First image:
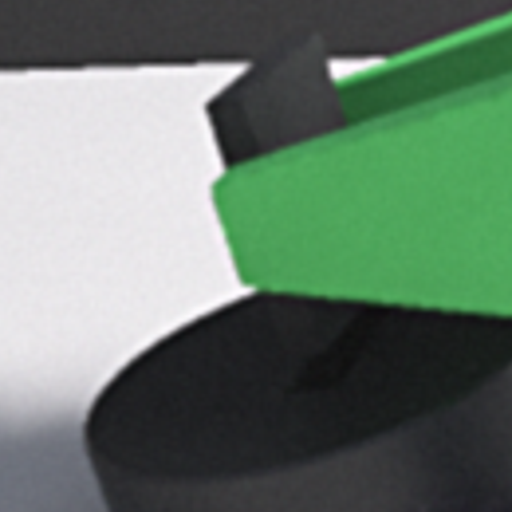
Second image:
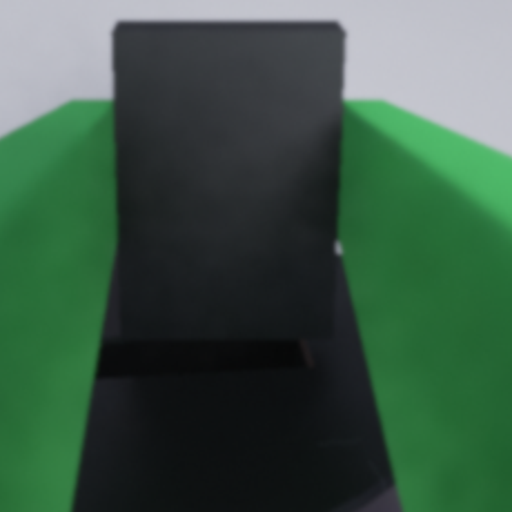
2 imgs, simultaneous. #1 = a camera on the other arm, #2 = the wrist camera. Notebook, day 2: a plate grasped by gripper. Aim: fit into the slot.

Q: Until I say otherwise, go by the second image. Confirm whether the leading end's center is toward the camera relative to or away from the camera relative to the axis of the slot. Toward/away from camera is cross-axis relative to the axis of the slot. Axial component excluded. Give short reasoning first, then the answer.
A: The second image: leading end at (226, 326), slot at (195, 352)
The first image: leading end at (340, 314), slot at (342, 343)
Let g be the gap along the axis, d the offset away from the second image's camera, and s the offset to the right in the second image
s ≈ 4.2 mm
In the second image it looks 3.3 mm out along the axis: 0.83 g + 0.56 d - 0.01 s = 3.3
In the first image it looks 1.1 mm across the axis (right is positive): -0.86 d + 0.51 s = 1.1
Solving: g = 3.2 mm, d = 1.2 mm
So: away

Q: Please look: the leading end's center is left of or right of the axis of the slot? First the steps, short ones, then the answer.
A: Leading end at (226, 326), slot at (195, 352)
Gap along the axis ≈ 3.2 mm
Pushed straight in, it lands at (226, 346)
Its miss has a component of 30.9 px right
Scale that way ≈ 7.35 px/mm
Offset = 30.9 / 7.35 = 4.2 mm
So: right

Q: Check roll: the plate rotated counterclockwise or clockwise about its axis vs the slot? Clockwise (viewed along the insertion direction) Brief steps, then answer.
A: Across its leading end, its midline runs from (122, 326) to (329, 326)
Matched to the slot, that would run from (122, 331) to (328, 320)
So it's rolled about 5° clockwise
So: clockwise
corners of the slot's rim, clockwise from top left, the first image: (347, 305), (394, 299), (337, 385), (287, 392)
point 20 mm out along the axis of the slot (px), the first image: (306, 227)
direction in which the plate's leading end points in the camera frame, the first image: [0.26, 0.91, 0.33]
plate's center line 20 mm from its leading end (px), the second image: (227, 189)
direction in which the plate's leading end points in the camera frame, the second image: [0.00, 0.97, 0.25]
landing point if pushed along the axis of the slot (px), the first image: (346, 332)

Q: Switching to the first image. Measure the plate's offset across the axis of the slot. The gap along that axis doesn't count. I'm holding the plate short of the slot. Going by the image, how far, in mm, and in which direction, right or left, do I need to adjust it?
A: 1.1 mm, left

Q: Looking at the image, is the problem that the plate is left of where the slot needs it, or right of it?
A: It's right of it.
